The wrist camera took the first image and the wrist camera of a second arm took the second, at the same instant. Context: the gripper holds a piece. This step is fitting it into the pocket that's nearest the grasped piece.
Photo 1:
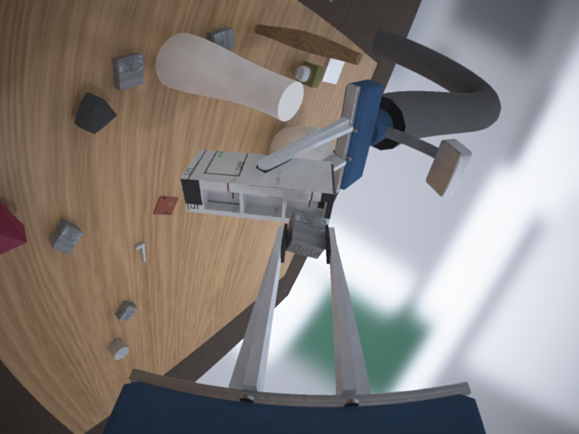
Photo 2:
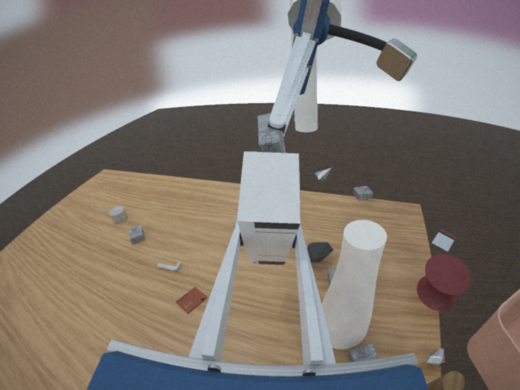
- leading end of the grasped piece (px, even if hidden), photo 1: [307, 218]
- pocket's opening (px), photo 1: [305, 210]
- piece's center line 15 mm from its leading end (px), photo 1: [306, 235]
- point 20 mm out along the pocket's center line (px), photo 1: [304, 229]
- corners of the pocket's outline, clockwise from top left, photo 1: [286, 197], [327, 202], [323, 222], [284, 218]
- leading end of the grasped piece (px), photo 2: [273, 153]
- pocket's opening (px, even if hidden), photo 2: [268, 169]
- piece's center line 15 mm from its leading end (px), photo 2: [271, 136]
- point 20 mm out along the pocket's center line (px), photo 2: [269, 144]
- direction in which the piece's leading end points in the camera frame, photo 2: [0.04, 0.88, -0.47]
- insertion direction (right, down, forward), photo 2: [-0.05, 0.89, -0.46]
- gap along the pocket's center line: 12 mm
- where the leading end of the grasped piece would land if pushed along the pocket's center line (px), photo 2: [272, 168]
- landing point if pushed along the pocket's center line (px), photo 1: [308, 208]
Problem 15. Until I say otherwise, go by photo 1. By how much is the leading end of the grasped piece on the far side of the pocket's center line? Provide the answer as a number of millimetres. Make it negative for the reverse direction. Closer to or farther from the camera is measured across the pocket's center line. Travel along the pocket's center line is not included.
-2
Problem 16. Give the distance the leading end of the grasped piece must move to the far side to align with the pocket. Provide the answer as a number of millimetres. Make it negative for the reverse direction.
2
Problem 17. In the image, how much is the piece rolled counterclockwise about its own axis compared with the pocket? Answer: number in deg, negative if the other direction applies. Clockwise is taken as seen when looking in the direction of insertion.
-16
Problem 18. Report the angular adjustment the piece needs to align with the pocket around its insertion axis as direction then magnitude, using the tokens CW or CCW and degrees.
CCW 16
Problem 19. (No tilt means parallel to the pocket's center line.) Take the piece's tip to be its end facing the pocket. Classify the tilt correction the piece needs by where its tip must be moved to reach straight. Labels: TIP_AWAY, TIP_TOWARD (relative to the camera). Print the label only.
TIP_AWAY
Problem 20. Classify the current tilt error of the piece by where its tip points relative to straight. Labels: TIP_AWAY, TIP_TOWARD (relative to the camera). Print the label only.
TIP_TOWARD
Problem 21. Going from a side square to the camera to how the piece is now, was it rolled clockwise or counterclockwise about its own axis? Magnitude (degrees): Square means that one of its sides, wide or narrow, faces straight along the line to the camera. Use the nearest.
clockwise, 19°
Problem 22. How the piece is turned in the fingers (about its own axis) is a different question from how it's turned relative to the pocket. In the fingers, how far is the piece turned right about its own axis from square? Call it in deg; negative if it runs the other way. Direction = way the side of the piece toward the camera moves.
21
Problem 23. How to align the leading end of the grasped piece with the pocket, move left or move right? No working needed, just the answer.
left
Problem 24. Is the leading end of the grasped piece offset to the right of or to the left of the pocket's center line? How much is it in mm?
right, 2 mm
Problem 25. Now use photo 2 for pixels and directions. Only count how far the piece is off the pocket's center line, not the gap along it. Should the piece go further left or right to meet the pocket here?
left
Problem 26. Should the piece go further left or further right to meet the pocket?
left
